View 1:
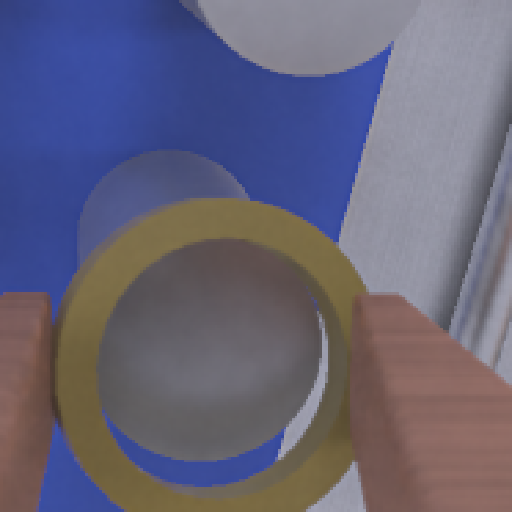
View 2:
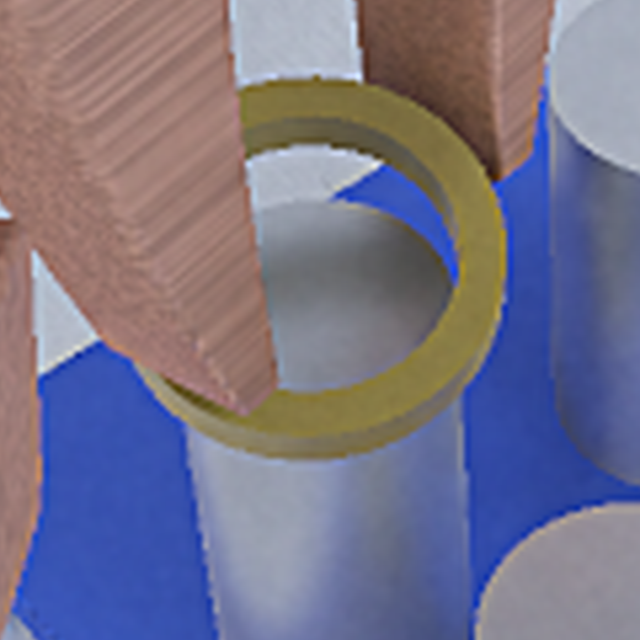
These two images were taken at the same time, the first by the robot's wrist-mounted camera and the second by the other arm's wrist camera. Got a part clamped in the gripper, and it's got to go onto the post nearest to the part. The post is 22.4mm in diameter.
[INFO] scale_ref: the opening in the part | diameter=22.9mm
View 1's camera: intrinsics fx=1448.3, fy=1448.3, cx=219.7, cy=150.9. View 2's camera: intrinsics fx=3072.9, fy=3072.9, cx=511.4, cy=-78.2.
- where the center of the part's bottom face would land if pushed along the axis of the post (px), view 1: (205, 348)
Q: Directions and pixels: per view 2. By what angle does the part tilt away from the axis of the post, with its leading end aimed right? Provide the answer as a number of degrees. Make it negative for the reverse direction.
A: -2
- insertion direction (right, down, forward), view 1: [-0.12, -0.18, 0.98]
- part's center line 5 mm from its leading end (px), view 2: (308, 250)
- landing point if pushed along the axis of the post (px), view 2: (313, 309)
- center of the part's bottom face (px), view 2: (309, 279)
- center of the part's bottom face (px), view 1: (209, 361)
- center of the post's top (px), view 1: (205, 349)
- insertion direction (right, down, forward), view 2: [0.02, 0.71, 0.70]
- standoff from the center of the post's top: 0.38 cm
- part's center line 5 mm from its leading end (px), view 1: (224, 368)
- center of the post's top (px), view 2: (312, 309)
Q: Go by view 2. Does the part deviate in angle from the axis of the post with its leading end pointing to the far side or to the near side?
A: far side
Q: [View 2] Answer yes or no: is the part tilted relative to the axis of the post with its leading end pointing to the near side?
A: no
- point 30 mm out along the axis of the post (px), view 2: (283, 44)
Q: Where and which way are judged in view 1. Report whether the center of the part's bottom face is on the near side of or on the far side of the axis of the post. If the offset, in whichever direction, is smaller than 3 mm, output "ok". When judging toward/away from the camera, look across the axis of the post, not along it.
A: ok
